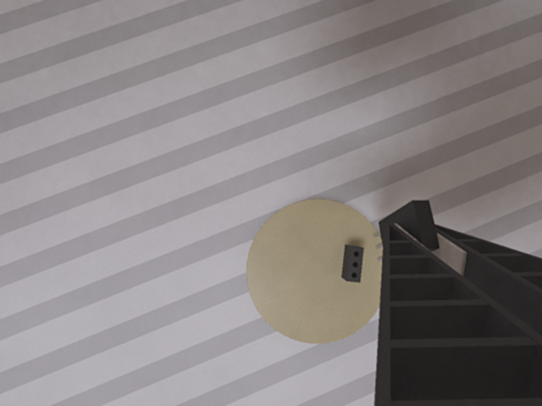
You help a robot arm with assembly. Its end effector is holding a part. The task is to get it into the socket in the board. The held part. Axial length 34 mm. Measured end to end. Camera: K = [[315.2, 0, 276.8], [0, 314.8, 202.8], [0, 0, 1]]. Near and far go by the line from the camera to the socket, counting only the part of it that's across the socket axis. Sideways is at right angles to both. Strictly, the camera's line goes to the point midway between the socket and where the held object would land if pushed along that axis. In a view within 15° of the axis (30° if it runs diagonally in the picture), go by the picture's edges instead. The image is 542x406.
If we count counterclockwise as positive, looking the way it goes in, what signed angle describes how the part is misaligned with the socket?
8.2°

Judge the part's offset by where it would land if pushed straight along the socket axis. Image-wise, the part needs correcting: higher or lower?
Lower

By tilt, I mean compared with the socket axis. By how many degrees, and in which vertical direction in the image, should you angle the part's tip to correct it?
19.0° up
